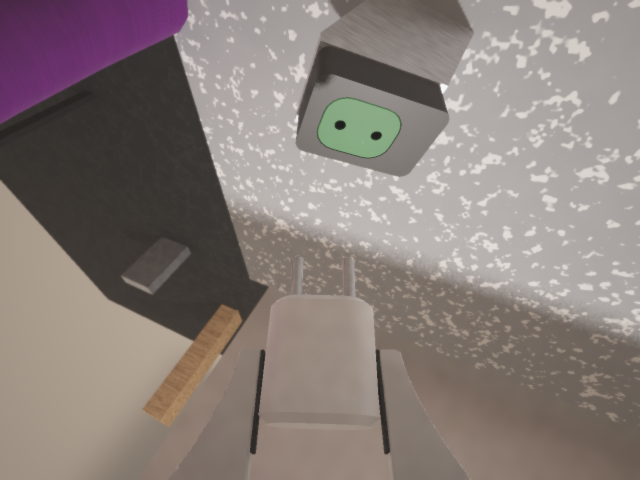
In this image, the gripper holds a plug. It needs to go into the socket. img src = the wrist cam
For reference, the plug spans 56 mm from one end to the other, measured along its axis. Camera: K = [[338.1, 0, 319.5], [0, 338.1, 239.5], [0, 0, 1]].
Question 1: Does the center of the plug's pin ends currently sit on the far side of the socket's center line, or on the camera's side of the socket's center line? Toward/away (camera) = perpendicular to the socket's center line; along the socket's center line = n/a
far side
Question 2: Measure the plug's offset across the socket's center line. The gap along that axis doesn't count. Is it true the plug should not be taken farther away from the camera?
Yes
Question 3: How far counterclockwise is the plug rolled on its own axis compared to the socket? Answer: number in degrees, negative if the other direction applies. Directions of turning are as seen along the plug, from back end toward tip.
18
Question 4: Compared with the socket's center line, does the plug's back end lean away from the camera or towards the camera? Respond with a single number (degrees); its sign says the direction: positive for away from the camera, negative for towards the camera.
0
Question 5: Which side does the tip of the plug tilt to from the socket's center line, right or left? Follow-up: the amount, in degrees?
0°
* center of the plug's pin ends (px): (323, 258)
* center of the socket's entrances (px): (358, 130)
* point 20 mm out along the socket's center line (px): (359, 159)
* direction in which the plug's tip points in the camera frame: [0.03, -0.83, 0.55]
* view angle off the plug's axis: 60°
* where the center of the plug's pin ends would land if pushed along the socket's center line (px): (326, 134)
